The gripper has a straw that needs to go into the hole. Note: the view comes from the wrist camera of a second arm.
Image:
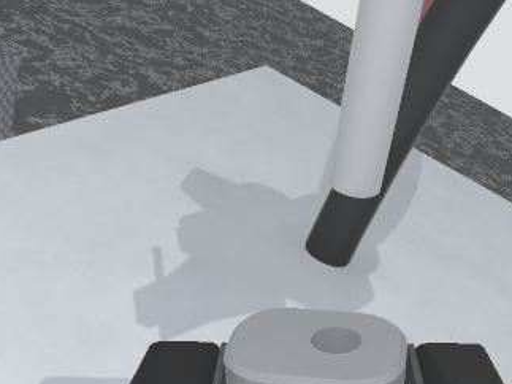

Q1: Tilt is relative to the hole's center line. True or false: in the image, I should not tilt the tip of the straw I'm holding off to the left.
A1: True
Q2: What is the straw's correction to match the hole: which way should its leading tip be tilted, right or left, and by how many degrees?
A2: Right, 9 degrees
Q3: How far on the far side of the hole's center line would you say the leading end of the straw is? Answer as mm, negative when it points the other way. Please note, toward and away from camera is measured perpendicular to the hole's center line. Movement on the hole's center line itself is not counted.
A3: -0.7
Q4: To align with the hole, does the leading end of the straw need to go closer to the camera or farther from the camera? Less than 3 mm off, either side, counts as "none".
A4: none
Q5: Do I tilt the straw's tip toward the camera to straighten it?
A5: Yes.
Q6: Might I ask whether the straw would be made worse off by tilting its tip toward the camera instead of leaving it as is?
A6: No
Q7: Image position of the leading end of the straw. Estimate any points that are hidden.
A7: [354, 184]
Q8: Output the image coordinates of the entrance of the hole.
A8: [336, 339]
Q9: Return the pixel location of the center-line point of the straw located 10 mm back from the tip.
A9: [380, 56]
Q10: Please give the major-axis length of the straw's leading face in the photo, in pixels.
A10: 52
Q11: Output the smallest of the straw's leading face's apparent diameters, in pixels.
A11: 24
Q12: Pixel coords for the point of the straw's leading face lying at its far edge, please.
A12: [354, 172]
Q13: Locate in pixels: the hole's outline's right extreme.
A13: [361, 340]
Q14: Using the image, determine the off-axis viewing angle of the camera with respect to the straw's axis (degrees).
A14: 64
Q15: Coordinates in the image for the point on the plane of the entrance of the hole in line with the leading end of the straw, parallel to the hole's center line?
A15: [349, 343]
